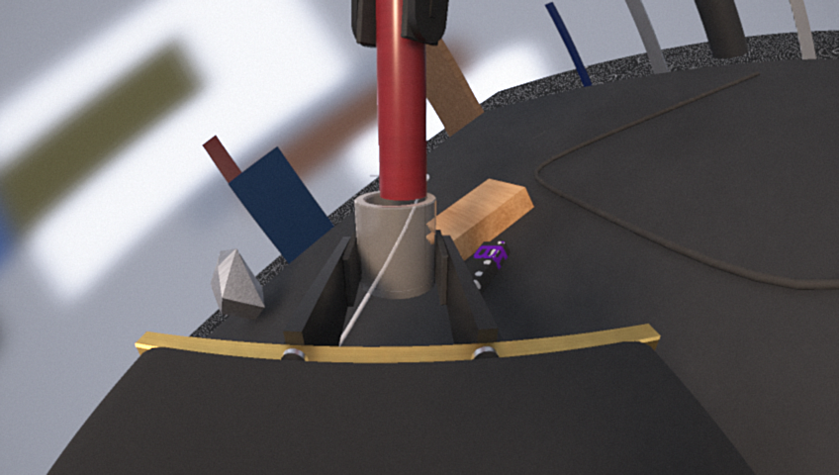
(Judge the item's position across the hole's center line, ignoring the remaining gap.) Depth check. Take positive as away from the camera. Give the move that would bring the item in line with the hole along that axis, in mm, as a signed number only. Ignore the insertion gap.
-3.6
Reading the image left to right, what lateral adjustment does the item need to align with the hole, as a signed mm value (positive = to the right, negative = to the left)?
-2.9 mm
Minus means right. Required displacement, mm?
2.9 mm
